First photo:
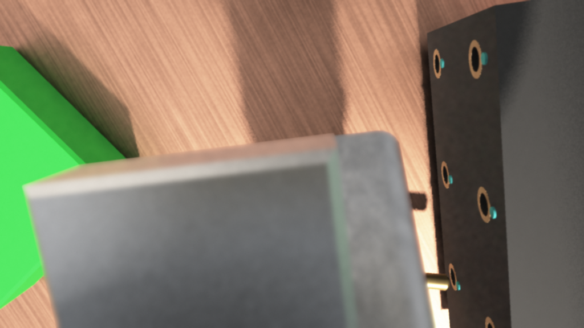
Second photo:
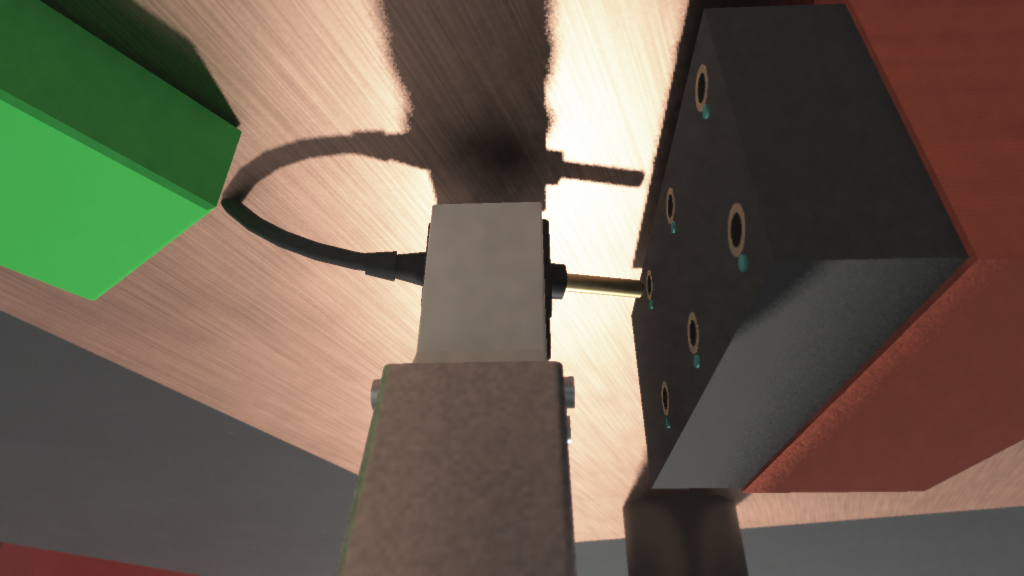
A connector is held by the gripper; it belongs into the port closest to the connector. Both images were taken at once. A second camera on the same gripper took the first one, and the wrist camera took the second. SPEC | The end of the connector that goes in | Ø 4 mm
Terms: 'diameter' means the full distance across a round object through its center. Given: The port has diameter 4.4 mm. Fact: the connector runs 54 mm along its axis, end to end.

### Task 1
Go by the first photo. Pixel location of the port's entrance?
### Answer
(453, 276)

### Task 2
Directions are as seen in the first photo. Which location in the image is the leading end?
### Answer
(447, 282)

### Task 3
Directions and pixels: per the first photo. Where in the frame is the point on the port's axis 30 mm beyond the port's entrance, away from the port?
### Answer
(334, 288)

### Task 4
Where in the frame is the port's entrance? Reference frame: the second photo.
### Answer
(649, 285)

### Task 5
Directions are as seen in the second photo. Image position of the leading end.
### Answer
(641, 289)

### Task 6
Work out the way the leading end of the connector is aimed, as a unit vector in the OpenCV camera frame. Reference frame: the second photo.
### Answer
[0.99, 0.09, 0.14]

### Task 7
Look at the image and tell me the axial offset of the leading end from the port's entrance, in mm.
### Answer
1.5

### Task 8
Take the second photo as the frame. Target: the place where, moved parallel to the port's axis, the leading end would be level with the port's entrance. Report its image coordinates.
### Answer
(648, 289)

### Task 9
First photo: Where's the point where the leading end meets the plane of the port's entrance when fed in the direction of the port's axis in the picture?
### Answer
(453, 281)

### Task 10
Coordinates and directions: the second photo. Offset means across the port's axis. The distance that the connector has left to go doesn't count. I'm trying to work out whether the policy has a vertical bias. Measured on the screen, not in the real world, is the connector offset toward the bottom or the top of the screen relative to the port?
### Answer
Bottom

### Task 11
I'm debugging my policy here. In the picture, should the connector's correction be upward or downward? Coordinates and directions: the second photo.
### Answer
Upward

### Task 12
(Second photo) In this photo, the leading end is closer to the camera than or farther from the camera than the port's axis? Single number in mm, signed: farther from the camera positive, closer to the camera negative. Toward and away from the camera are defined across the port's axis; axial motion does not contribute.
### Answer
0.9

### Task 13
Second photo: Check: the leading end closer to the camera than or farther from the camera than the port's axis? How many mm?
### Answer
0.9 mm farther

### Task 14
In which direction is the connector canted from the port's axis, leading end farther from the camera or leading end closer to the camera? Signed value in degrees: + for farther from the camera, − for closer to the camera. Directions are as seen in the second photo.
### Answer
10

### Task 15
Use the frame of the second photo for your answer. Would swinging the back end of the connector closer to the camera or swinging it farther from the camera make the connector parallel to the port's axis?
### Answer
Farther

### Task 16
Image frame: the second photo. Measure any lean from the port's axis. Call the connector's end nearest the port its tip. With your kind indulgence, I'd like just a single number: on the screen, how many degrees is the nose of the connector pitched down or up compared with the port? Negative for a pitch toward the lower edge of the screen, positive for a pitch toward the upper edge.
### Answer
-6°

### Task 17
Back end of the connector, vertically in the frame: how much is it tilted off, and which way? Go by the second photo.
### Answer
6°, up

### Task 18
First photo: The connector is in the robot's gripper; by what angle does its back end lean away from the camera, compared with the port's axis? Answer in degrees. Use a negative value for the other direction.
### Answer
-6
